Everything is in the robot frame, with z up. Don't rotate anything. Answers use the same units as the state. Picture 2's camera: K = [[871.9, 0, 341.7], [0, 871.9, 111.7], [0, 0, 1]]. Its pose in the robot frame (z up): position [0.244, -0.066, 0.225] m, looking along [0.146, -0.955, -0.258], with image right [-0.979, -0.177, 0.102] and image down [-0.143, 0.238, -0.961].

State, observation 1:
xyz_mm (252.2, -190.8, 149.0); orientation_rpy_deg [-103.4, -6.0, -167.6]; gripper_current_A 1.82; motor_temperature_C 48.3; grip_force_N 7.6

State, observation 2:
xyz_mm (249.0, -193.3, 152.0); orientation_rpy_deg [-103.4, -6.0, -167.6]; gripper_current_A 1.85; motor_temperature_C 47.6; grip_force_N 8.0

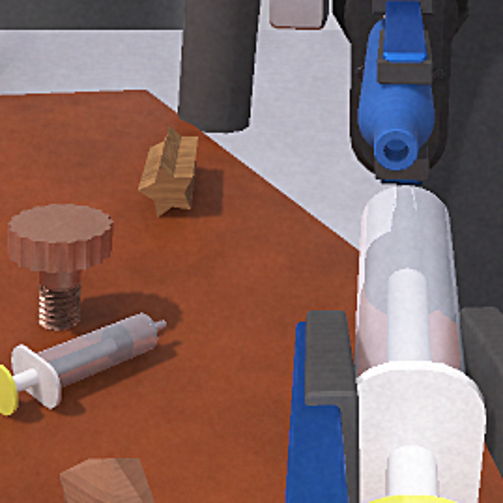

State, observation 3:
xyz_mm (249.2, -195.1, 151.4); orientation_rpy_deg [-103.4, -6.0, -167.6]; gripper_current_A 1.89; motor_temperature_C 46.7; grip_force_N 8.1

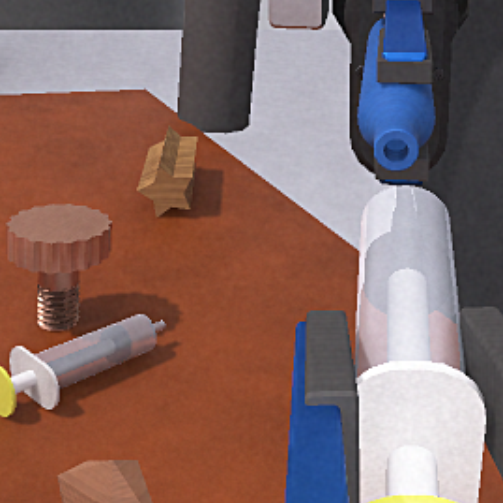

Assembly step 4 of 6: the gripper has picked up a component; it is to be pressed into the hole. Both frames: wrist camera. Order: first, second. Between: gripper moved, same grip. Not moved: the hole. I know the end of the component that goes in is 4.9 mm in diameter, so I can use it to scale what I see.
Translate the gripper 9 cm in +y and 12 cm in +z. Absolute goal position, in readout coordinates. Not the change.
(249.2, -105.1, 271.4)

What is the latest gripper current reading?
1.89 A
